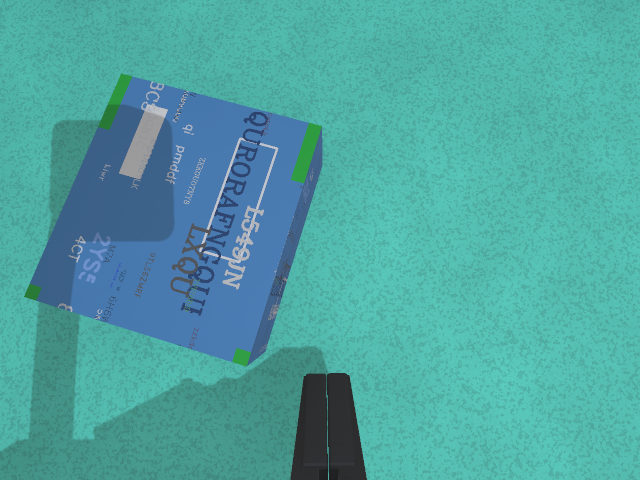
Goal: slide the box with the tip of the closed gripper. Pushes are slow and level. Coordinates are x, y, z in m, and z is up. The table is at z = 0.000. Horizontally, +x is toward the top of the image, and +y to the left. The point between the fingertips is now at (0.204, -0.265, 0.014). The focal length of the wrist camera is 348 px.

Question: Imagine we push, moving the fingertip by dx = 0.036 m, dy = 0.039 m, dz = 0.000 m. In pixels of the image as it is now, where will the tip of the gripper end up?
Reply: (222, 286)

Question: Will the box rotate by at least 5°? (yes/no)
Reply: yes
